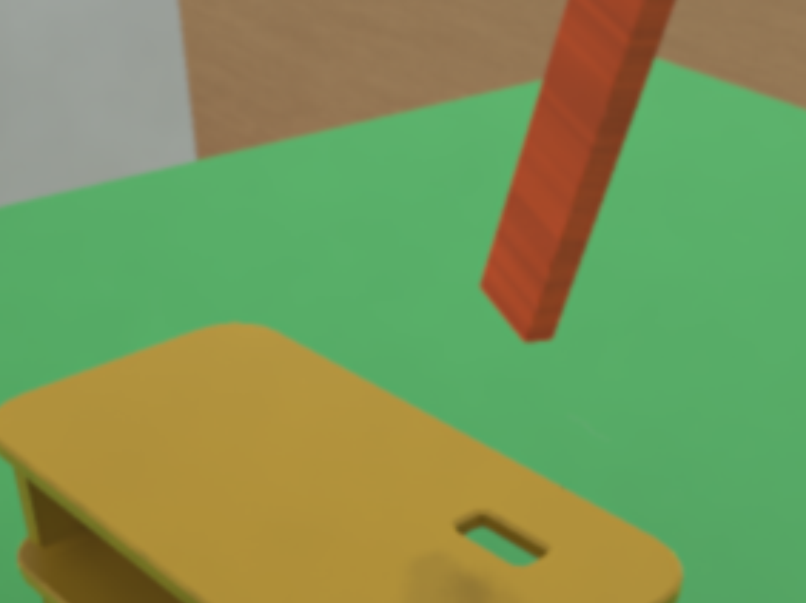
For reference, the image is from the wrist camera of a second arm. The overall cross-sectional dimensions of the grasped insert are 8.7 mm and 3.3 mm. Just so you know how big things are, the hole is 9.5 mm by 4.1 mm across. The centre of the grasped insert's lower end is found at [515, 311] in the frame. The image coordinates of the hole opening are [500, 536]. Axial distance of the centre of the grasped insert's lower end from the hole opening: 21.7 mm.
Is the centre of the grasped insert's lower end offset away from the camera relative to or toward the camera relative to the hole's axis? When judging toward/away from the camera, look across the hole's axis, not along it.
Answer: Away
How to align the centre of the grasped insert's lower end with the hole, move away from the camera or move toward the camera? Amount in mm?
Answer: 4 mm toward
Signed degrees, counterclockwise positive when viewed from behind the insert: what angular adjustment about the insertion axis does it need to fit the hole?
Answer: +12
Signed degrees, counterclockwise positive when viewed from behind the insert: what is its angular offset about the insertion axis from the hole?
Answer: -12
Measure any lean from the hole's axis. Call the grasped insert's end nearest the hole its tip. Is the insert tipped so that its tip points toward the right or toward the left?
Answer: Its tip points toward the left.
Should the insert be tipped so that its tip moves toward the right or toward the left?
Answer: Its tip should move toward the right.
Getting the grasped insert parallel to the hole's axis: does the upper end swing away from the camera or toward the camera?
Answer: Away
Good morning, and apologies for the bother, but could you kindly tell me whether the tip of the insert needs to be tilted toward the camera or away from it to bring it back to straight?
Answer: Toward
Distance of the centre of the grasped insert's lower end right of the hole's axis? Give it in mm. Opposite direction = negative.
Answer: 1
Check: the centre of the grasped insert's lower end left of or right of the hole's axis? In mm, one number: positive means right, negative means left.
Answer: 1
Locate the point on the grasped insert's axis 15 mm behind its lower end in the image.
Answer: [566, 161]
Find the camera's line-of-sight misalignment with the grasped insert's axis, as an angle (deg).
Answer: 58
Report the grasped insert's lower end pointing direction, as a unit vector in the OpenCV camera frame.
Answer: [-0.23, 0.68, 0.69]
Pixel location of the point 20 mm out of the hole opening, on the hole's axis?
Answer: [503, 347]
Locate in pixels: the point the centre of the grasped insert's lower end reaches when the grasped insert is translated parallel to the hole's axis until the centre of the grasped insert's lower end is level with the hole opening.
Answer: [511, 515]
